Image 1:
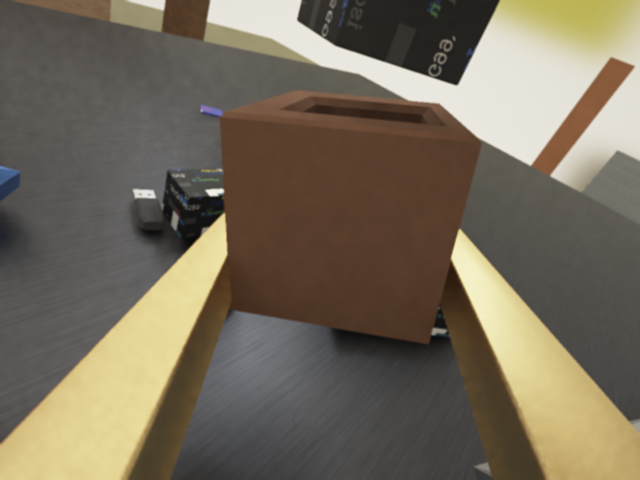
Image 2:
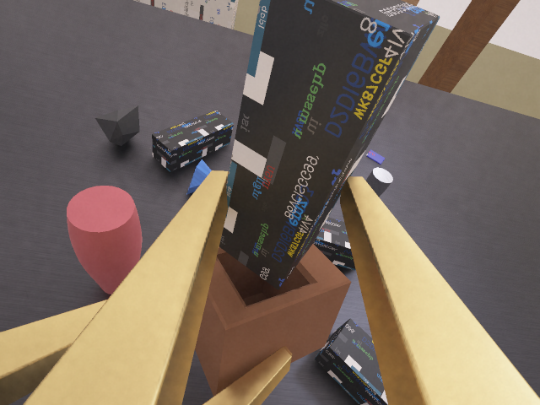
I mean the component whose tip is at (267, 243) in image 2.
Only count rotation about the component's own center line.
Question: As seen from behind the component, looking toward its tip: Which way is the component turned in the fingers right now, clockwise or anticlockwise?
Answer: Clockwise
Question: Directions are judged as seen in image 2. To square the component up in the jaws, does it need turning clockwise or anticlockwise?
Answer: Anticlockwise
